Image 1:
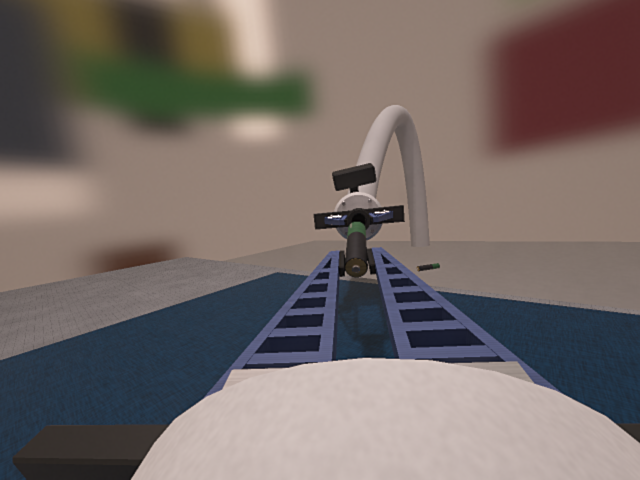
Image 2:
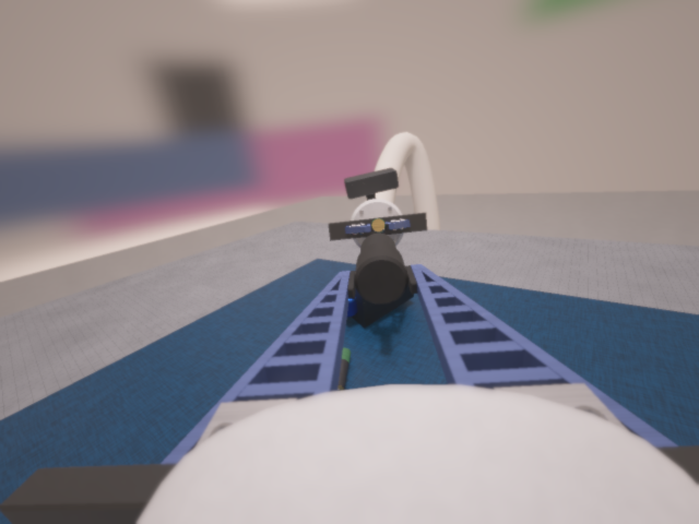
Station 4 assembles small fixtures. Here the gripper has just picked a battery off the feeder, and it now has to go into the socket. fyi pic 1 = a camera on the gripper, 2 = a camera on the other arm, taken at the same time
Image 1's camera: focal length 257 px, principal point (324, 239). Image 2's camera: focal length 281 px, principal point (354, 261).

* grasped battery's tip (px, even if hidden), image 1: (356, 229)
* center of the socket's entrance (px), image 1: (358, 221)
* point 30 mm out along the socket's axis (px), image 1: (359, 223)
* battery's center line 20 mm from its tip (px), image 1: (356, 244)
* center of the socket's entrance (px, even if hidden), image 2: (378, 250)
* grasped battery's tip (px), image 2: (378, 225)
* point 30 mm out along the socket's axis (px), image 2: (376, 235)
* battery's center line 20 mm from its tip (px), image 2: (379, 226)
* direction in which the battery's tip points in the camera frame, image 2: [-0.12, 0.06, -0.99]
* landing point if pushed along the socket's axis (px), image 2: (381, 252)
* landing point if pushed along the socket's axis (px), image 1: (356, 223)

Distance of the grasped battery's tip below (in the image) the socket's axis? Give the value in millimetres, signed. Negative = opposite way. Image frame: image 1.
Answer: +2.0

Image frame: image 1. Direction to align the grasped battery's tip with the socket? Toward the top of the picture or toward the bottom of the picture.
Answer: up

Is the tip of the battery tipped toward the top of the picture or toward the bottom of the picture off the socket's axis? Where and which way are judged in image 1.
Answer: up

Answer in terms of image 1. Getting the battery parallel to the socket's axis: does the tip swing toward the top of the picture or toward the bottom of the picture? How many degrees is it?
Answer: 18.2° down

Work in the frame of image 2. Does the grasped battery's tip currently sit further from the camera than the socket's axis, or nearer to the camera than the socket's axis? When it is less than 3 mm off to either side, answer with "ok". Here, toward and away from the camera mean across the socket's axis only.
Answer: ok

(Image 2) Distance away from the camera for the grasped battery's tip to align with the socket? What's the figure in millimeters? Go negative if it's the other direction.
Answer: -1.8
